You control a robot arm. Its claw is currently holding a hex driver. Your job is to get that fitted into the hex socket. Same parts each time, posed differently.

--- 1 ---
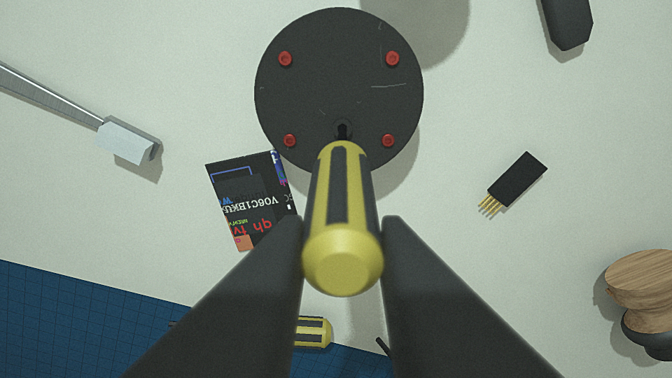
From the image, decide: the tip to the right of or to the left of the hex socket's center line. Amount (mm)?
0.0 mm

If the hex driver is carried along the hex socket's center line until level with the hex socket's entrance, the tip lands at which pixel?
(342, 128)

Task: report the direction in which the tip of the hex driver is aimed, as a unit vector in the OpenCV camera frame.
[0.02, -0.41, 0.91]

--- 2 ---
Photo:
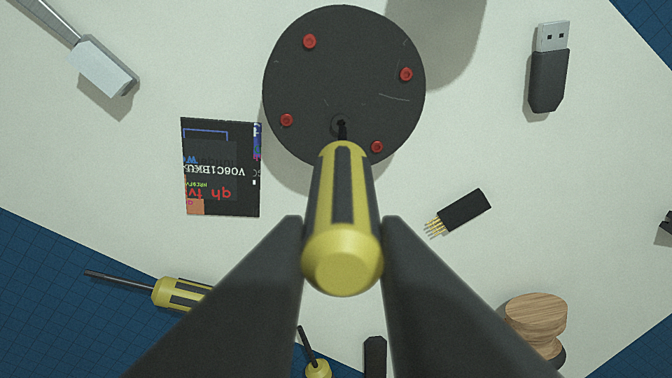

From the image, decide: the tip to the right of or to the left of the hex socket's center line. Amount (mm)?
right, 0.1 mm

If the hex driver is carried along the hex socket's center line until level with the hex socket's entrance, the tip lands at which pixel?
(341, 124)

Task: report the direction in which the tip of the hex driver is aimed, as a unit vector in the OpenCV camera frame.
[0.02, -0.41, 0.91]

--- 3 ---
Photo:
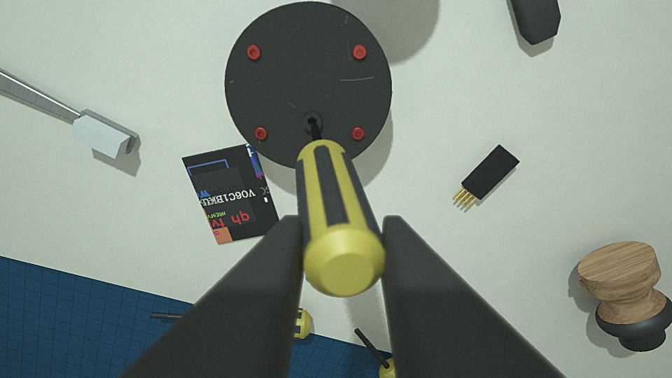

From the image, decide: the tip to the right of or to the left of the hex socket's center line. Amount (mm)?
right, 1.4 mm

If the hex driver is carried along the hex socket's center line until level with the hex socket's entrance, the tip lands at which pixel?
(315, 124)

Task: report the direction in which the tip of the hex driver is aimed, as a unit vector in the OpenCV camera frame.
[-0.11, -0.42, 0.90]

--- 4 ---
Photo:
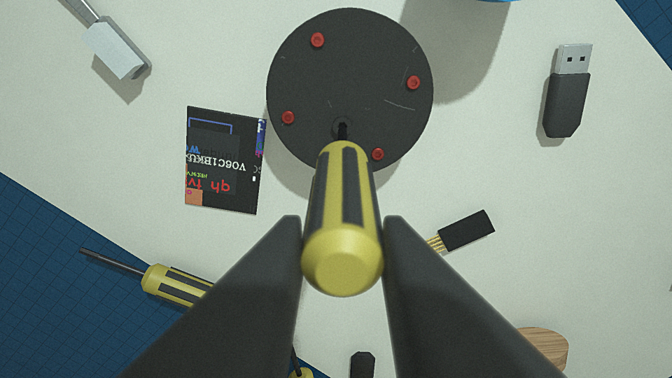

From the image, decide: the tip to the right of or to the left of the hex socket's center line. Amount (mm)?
right, 0.1 mm

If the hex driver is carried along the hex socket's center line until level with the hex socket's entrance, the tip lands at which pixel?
(342, 127)

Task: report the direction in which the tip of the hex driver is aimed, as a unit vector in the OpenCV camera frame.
[0.02, -0.41, 0.91]
